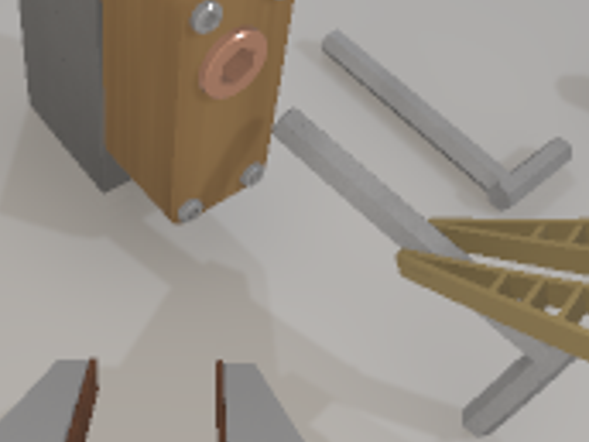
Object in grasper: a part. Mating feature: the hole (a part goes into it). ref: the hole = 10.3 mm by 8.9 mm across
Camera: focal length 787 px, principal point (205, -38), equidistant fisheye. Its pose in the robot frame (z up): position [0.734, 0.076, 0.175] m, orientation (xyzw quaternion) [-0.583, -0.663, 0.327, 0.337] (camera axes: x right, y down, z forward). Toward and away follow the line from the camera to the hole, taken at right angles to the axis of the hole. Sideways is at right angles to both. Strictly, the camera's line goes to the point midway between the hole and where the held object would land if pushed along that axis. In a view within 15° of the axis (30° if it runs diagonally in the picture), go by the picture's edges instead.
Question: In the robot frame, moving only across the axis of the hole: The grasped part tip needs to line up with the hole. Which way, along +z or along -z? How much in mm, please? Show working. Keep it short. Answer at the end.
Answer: Move toward the bottom of the picture ≈ -2.5 mm, along [0.54, -0.57, -0.62]
Move to the far side ≈ -25.6 mm, along [-0.43, 0.45, -0.79]
z: -2.5 × -0.62 + -25.6 × -0.79 = 21.8 mm
So: +z, 21.8 mm
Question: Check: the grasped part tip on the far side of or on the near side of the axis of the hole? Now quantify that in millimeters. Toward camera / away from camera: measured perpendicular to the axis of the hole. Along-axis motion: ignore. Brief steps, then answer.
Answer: Tip at (283, 120), hole at (238, 66)
Gap along the axis ≈ 3.6 mm
Pushed straight in, it lands at (273, 111)
Its miss has a component of 56.6 px to the far side
Scale that way ≈ 2.21 px/mm
Offset = 56.6 / 2.21 = 25.6 mm
So: Far side, 25.6 mm
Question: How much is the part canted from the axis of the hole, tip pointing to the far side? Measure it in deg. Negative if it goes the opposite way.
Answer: -11
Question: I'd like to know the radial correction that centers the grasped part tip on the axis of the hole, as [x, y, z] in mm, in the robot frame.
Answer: [9.6, -10.0, 21.7]
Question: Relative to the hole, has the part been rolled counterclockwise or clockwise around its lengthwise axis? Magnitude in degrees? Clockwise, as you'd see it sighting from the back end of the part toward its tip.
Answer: Hard to tell from this view: probably between 45 deg clockwise and 11 deg clockwise. I'd look again from closer, or from another side.
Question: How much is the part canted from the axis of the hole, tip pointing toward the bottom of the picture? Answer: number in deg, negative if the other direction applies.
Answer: -1
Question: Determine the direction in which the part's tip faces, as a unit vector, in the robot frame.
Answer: [-0.64, -0.75, 0.15]
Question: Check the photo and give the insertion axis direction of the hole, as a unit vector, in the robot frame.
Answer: [-0.72, -0.69, 0.00]
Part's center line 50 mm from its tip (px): (443, 259)
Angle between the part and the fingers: 40 deg
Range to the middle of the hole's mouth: 16.8 cm
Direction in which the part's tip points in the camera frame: [-0.68, -0.56, 0.47]
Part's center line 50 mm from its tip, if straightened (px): (441, 254)
